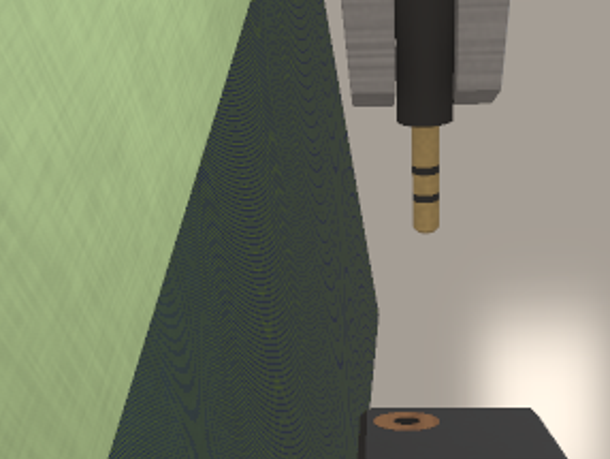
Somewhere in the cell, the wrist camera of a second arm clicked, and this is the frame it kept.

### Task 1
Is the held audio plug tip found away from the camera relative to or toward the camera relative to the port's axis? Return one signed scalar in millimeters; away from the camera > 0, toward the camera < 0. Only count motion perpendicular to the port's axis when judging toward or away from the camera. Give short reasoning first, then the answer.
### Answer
Leading end at (426, 230), port at (406, 421)
Gap along the axis ≈ 26.8 mm
Pushed straight in, it lands at (423, 424)
Its miss has a component of 3.0 px toward the camera
Scale that way ≈ 1.95 px/mm
Offset = 3.0 / 1.95 = 1.5 mm
=> -1.5

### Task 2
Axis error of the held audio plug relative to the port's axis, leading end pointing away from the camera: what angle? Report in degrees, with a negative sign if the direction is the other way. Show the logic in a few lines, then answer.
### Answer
If it were straight, the held audio plug would be seen about 86° from end-on
It's seen about 71° from end-on
Its tail end leans 86 - 71 = 15° toward the camera, so its leading end points away from the camera
=> +15

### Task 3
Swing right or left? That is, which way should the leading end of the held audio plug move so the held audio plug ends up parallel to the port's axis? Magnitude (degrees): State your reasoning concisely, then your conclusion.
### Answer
Leading end at (426, 230)
20 mm back along its center line: (424, 68)
If it were straight, that would be at (428, 66)
The difference has a component of 4.0 px left
At about 8.16 px/mm, that's 4.0 / 8.16 = 0.5 mm
Its tail end leans asin(0.5 / 20) = 1° that way, so its leading end points right
=> 1 degree left

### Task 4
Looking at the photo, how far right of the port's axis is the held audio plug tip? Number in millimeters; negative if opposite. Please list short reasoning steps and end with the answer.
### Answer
Leading end at (426, 230), port at (406, 421)
Gap along the axis ≈ 26.8 mm
Pushed straight in, it lands at (423, 424)
Its miss has a component of 17.1 px right
Scale that way ≈ 6.99 px/mm
Offset = 17.1 / 6.99 = 2.4 mm
=> +2.4
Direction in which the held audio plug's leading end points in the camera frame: [0.05, 0.84, 0.55]
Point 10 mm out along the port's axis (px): (407, 352)
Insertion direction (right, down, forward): [0.01, 0.95, 0.30]
